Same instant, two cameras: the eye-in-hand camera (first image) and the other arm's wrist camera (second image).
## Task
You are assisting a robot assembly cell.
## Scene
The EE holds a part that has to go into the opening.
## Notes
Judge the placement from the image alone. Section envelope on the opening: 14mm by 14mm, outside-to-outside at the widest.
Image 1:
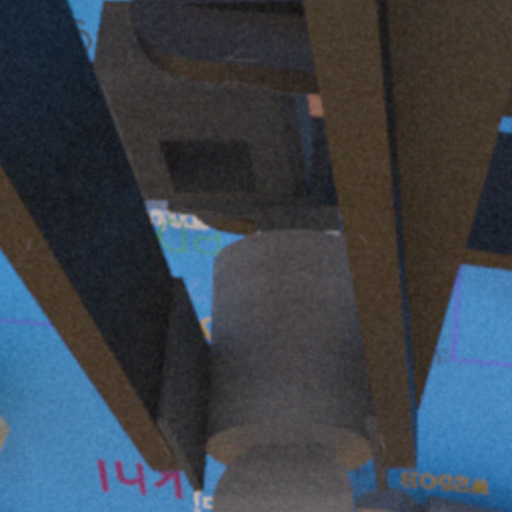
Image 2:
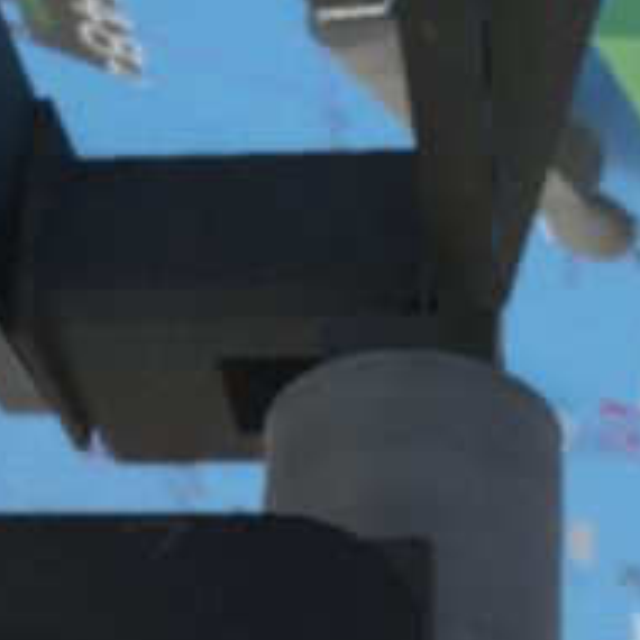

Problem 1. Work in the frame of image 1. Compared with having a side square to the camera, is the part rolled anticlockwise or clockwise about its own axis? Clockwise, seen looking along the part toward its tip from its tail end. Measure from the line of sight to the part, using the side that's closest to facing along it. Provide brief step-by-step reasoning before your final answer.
Across its tip, its midline runs from (264, 229) to (341, 228)
Square to the camera, that would run from (264, 226) to (341, 231)
So it's rolled about 9° anticlockwise
So: anticlockwise
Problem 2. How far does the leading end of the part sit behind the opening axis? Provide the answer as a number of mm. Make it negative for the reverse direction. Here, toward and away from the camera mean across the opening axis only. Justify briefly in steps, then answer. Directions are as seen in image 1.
Image 1: tip at (303, 229), opening at (209, 167)
Image 2: tip at (416, 355), opening at (305, 396)
Let g be the gap along the axis, d the offset away from image 1's camera, and s the offset to the right in image 1
s ≈ 16.1 mm
In image 1 it looks 8.3 mm out along the axis: 0.81 g + 0.59 d - 0.03 s = 8.3
In image 2 it looks 8.9 mm across the axis (right is positive): 1.0 d + 0.03 s = 8.9
Solving: g = 4.7 mm, d = 8.4 mm
So: +8.4
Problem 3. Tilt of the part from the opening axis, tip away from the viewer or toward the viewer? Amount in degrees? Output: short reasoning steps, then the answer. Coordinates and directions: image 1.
If it were straight, the part would be seen about 56° from end-on
It's seen about 56° from end-on
Its tail end leans 56 - 56 = 0°
So: 0°
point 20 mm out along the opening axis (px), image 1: (198, 271)
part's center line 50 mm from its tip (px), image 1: (287, 507)
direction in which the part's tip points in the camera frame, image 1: [0.00, -0.88, 0.47]
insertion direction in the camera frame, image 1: [0.00, -0.88, 0.47]
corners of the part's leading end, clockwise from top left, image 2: (326, 316), (491, 309), (501, 392), (348, 398)
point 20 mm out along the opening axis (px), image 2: (294, 604)
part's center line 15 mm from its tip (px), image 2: (414, 522)
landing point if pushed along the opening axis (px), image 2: (417, 306)
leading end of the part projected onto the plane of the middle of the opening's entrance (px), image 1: (304, 206)
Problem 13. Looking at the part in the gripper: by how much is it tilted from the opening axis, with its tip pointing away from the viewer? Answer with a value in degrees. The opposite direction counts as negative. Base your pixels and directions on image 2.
0
